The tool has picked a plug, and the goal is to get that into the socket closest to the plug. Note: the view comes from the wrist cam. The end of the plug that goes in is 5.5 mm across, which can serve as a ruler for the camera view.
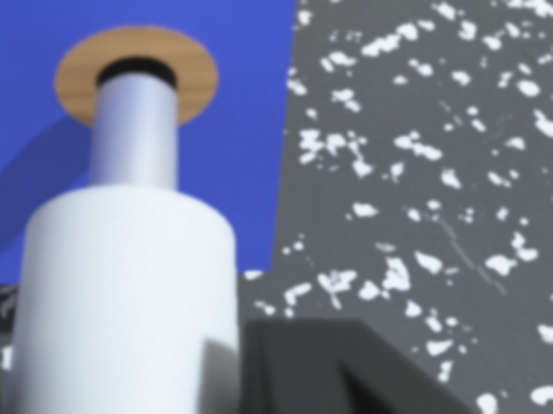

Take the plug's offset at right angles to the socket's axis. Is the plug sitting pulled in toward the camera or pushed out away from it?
Pulled in toward the camera, 1 mm.
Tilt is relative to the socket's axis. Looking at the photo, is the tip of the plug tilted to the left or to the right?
To the right.
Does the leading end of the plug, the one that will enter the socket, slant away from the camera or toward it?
toward
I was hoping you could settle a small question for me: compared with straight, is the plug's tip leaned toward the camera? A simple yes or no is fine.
Yes
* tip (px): [136, 91]
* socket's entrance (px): [136, 83]
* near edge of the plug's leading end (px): [135, 73]
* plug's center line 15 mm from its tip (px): [126, 305]
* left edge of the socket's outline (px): [94, 85]
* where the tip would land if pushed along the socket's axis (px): [136, 76]
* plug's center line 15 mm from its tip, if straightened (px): [147, 295]
